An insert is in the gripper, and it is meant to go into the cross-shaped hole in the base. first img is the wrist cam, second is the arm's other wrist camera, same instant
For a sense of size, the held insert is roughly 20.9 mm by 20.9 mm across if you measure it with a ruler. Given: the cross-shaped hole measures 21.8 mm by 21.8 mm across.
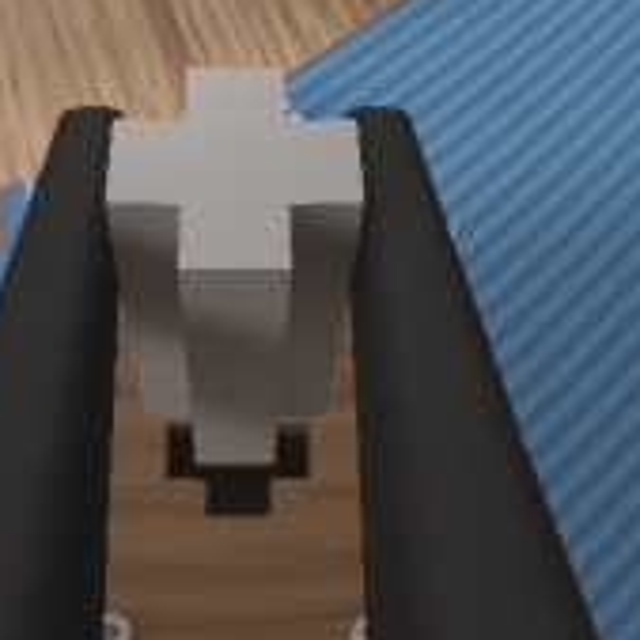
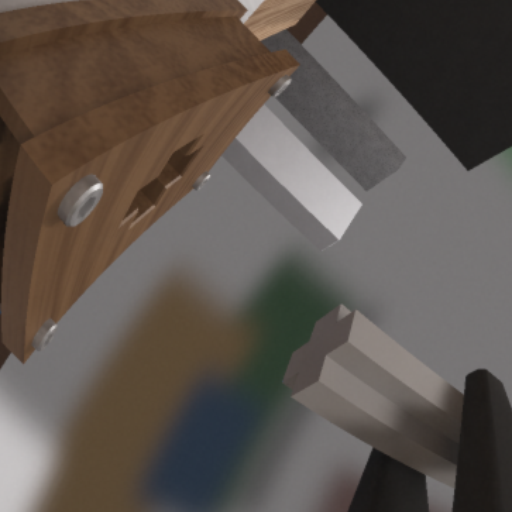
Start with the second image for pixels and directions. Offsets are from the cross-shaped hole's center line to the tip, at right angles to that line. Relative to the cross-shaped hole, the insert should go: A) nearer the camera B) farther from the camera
B

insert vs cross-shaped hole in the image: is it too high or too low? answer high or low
low
